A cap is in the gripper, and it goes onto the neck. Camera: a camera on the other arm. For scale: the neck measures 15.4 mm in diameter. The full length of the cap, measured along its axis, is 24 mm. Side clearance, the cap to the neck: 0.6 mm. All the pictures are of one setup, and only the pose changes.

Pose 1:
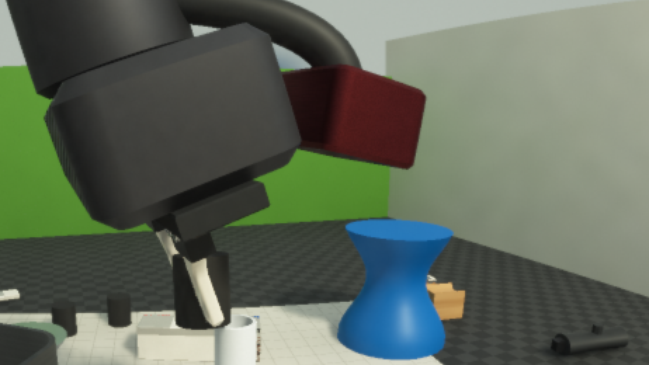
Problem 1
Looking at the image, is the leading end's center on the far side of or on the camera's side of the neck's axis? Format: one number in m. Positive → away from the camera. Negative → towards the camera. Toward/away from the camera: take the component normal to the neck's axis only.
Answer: -0.0054

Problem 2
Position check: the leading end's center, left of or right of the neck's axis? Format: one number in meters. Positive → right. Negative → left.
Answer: -0.0114

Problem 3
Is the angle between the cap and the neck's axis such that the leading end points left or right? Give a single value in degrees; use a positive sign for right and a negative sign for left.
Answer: 2
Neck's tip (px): (235, 321)

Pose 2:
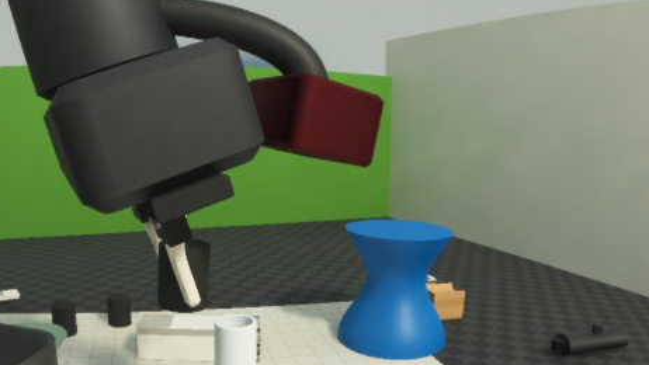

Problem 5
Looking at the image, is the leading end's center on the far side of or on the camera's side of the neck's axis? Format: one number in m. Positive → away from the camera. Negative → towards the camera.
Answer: 0.0154

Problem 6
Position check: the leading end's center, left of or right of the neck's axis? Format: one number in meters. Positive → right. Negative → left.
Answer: -0.0196

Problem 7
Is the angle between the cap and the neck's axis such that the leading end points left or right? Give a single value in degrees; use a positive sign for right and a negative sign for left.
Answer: -3
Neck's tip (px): (235, 321)

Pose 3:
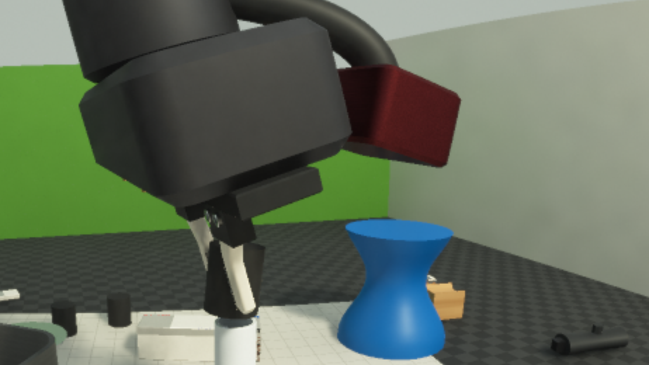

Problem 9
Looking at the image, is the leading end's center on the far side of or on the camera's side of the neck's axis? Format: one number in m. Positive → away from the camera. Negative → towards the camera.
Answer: -0.0002

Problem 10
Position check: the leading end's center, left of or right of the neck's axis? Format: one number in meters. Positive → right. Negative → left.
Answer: -0.0018

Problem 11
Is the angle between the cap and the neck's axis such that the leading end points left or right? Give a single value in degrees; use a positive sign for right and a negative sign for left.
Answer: -6
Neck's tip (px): (235, 321)

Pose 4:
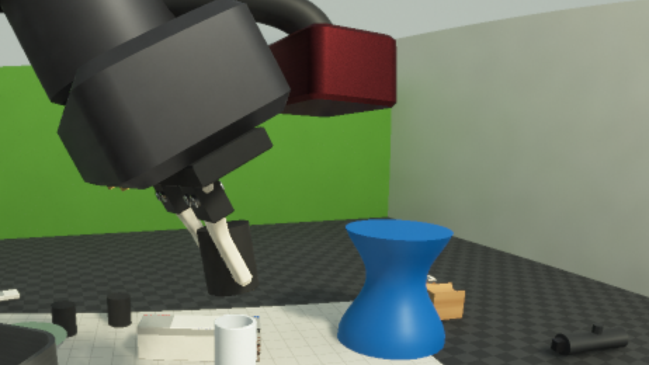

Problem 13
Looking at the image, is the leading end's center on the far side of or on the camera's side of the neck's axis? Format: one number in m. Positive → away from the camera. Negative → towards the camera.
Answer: 0.0112

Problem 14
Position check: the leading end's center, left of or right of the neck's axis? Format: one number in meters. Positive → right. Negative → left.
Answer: -0.0007

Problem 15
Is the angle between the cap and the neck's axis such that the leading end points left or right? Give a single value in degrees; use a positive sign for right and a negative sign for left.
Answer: 10
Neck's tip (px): (235, 321)

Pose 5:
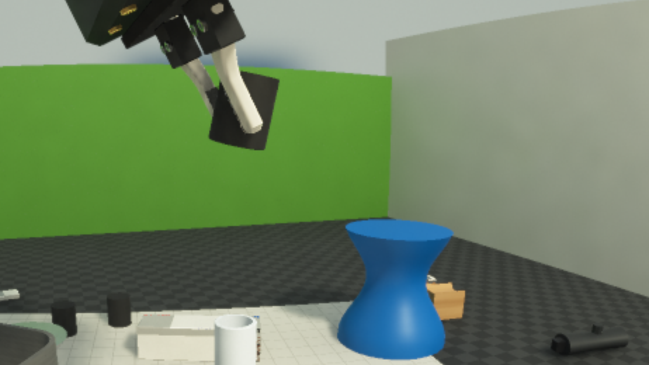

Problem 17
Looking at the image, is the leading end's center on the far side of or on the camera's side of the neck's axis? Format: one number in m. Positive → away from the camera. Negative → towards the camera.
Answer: 0.0004

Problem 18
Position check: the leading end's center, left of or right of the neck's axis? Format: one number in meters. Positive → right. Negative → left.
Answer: 0.0001

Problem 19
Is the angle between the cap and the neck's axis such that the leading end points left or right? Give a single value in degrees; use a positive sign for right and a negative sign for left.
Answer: -11
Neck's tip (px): (235, 321)

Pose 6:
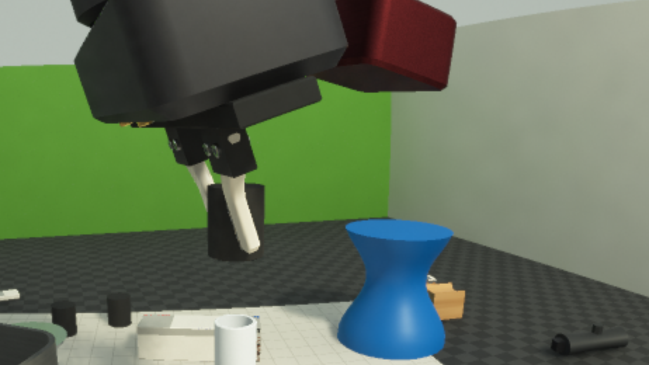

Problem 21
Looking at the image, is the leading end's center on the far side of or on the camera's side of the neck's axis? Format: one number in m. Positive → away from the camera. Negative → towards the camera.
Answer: 0.0000

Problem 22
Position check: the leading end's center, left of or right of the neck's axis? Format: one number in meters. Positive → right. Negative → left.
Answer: 0.0000

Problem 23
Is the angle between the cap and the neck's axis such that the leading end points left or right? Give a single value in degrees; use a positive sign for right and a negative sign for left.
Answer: 0
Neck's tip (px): (235, 321)

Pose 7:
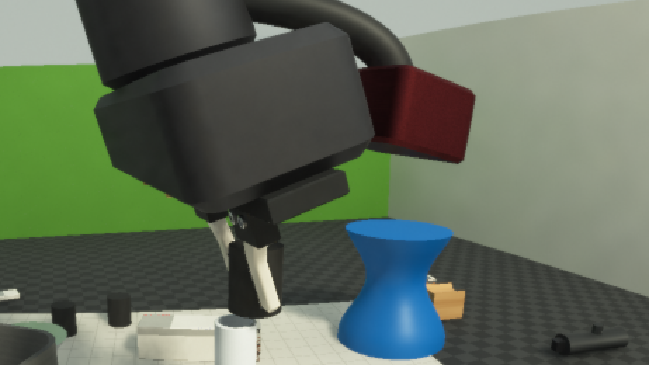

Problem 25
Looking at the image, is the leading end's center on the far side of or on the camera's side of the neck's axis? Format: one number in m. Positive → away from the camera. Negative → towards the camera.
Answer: 0.0031

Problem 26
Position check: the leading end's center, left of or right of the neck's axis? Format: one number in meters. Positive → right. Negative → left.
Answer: 0.0069

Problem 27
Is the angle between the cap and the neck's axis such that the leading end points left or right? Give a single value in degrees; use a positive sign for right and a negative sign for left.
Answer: -1
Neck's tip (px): (235, 321)

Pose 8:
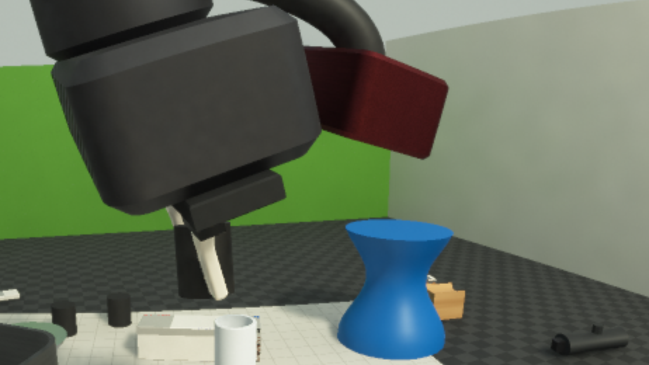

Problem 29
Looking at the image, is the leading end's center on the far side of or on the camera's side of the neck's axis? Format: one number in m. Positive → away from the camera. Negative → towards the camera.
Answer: -0.0040

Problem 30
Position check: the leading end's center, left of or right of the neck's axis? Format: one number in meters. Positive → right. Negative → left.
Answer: -0.0101

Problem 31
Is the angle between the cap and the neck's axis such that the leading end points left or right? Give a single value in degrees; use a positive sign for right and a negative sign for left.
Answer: 4
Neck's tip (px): (235, 321)
